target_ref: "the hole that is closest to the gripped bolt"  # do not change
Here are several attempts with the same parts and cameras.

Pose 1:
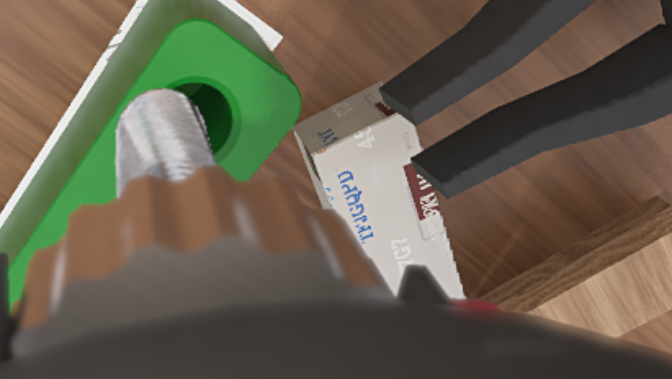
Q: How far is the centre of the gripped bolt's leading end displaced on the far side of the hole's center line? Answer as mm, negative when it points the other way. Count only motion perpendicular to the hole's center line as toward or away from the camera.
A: -8.9
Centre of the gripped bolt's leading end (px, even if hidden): [159, 130]

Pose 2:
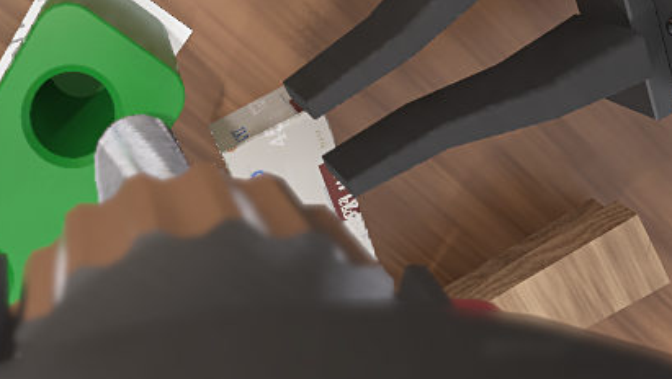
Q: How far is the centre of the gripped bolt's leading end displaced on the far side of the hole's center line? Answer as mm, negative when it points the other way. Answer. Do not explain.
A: 4.9
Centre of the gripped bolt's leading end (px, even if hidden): [136, 155]

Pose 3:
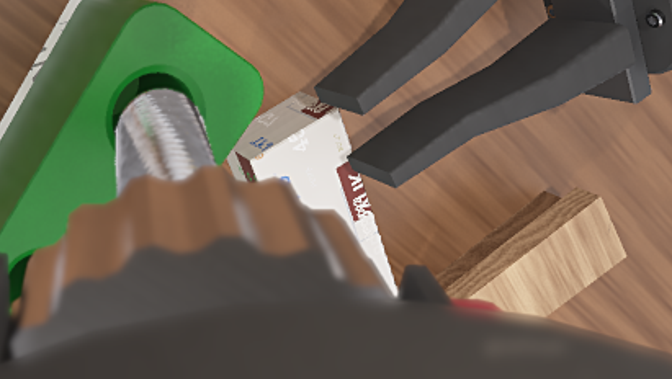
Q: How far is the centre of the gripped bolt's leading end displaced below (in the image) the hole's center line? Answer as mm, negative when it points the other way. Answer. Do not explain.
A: 0.1
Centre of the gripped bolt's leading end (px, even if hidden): [159, 130]

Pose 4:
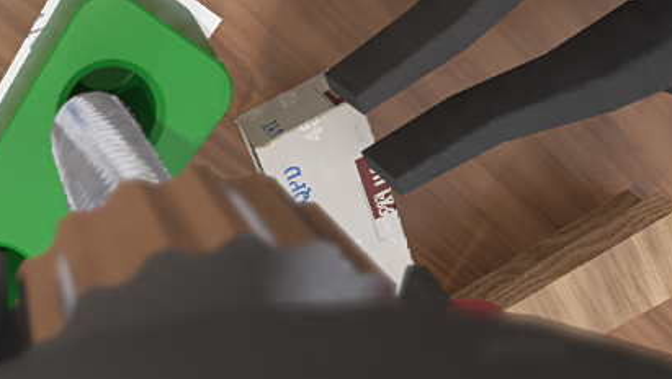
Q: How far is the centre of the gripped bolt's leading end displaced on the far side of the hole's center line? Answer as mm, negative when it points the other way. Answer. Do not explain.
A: 3.1
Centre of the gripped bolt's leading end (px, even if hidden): [92, 133]

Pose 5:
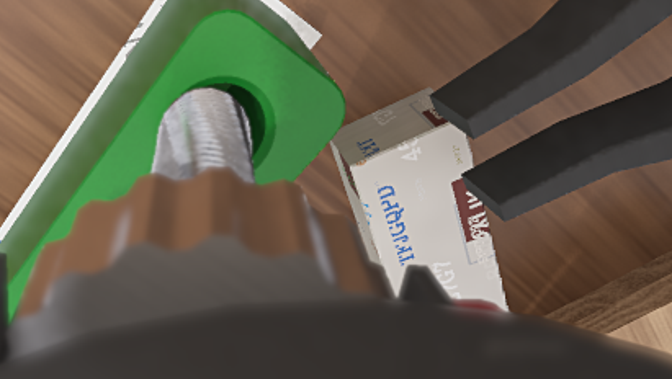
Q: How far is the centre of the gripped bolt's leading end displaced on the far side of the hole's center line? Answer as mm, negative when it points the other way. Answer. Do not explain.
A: -1.8
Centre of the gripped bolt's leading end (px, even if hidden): [203, 130]
